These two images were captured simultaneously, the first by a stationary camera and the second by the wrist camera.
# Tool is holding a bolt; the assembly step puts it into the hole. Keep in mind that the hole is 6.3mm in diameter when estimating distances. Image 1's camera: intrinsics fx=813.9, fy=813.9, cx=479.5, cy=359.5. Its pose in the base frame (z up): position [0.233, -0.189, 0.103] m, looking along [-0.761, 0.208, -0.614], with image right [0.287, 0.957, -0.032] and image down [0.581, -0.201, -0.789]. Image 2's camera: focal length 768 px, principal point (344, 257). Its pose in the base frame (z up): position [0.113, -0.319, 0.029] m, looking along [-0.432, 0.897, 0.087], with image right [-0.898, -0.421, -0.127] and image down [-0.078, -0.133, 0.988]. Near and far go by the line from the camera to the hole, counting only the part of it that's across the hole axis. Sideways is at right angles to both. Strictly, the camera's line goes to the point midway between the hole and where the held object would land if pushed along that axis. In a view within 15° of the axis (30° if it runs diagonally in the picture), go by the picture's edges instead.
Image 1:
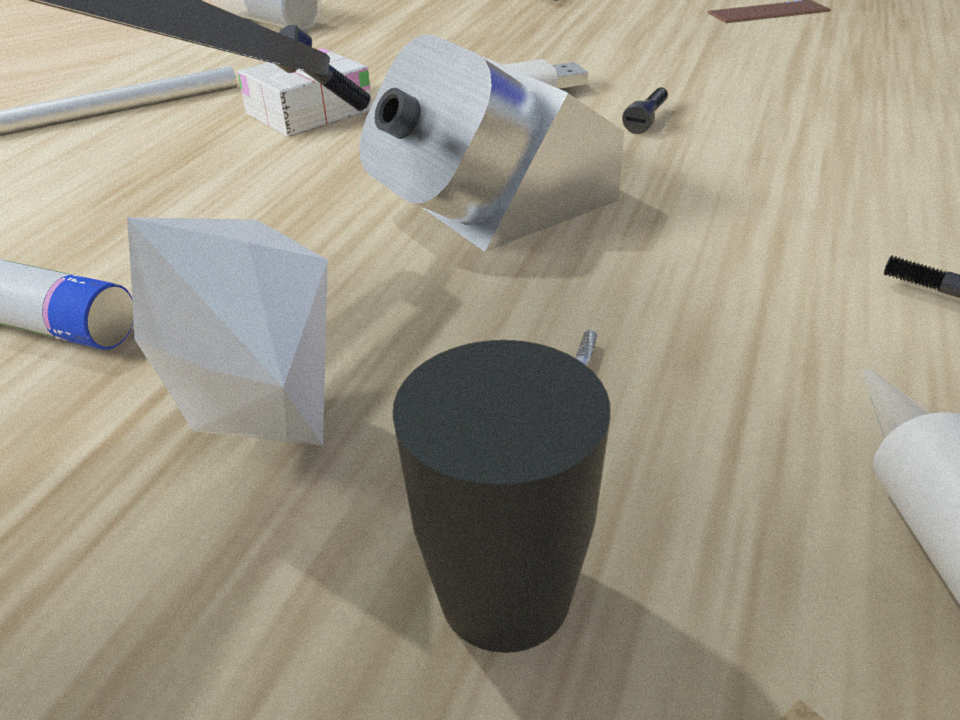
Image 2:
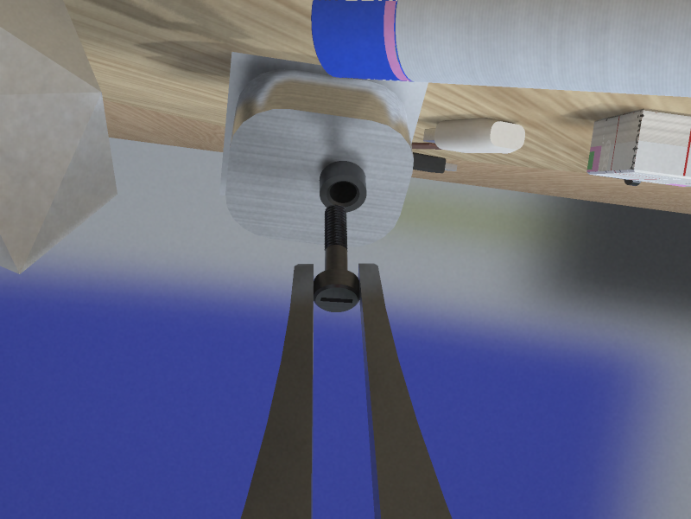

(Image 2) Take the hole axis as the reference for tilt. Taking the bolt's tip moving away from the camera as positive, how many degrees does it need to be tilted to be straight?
8.3°

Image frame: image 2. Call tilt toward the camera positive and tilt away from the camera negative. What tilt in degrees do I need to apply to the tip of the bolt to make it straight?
-8.3°

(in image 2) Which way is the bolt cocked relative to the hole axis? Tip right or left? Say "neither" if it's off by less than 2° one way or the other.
neither

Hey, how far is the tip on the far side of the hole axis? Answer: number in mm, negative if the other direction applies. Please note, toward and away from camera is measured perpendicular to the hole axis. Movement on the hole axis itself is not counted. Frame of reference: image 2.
-2

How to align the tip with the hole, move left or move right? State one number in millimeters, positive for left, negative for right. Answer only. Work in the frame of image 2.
-2

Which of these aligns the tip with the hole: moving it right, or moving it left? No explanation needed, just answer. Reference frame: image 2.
Right

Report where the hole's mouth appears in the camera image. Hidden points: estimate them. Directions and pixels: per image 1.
(388, 109)

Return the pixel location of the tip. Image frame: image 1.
(364, 102)

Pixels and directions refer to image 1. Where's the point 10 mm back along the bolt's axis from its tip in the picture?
(332, 79)

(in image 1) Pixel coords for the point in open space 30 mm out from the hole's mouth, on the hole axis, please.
(285, 56)

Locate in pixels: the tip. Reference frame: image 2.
(335, 211)

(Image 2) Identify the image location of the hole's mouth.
(343, 194)

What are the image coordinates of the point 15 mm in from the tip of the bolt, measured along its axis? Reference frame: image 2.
(336, 263)

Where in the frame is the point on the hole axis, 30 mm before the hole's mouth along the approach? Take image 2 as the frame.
(346, 283)

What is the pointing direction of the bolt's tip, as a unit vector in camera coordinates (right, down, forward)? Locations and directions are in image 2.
[-0.02, -0.77, 0.64]

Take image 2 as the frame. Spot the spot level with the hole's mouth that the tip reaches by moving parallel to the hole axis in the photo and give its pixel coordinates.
(335, 188)

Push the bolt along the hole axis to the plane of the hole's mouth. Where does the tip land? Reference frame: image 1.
(390, 116)
